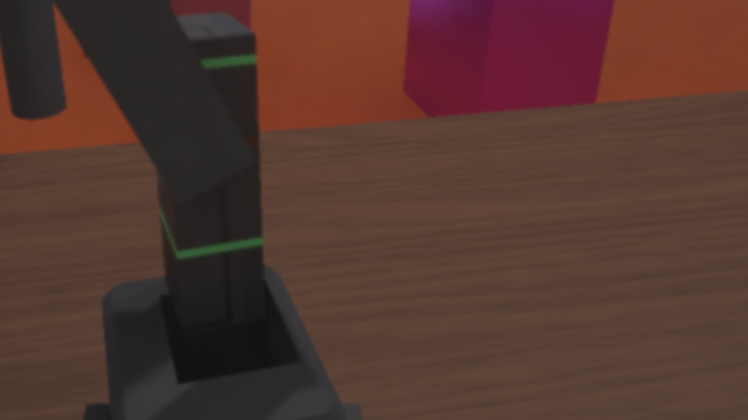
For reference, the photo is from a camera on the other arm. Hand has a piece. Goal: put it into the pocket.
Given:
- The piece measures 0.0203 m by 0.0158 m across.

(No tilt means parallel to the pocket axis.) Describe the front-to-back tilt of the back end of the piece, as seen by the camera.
Leaning away from the camera

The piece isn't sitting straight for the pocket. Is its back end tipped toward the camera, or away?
Away

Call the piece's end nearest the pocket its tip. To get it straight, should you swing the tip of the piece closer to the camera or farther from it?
farther

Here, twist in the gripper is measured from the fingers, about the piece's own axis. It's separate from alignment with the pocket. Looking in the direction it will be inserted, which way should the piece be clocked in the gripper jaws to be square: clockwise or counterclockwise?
Clockwise

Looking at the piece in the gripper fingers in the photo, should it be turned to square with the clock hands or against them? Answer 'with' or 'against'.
with

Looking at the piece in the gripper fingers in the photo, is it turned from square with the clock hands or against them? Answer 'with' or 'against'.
against

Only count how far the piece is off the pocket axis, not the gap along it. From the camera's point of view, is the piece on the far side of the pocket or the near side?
The far side

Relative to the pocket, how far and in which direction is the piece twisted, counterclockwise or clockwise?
It's twisted 3° counterclockwise.

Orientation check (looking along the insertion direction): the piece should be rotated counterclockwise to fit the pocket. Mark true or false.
False

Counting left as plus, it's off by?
2.2 mm

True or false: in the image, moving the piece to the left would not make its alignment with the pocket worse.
False

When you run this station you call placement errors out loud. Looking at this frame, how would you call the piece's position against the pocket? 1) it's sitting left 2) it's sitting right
1
